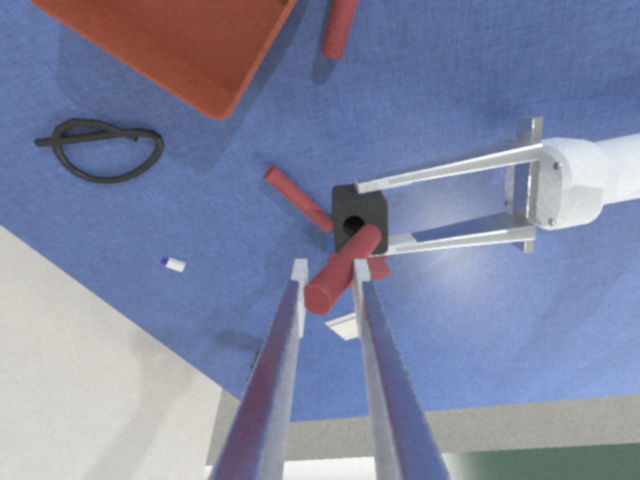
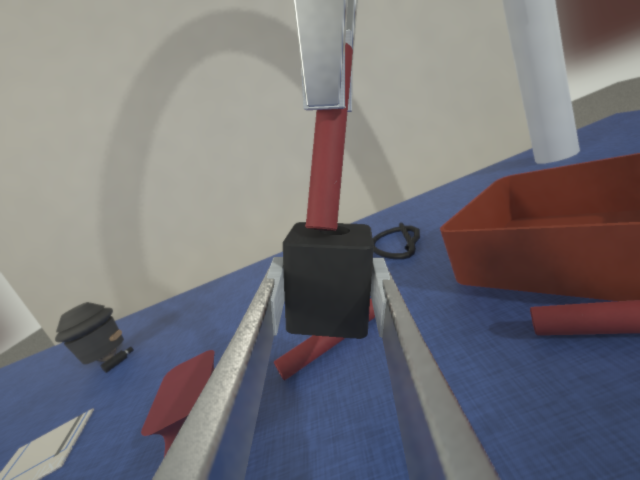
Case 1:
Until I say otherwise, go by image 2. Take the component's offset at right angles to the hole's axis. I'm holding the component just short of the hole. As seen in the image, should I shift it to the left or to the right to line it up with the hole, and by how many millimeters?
To the right, 5.9 mm

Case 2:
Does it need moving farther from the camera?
Yes.

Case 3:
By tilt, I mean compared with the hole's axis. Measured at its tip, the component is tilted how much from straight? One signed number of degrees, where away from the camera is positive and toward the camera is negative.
-22°

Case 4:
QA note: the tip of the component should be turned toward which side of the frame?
Right

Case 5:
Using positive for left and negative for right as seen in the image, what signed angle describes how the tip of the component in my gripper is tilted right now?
4°
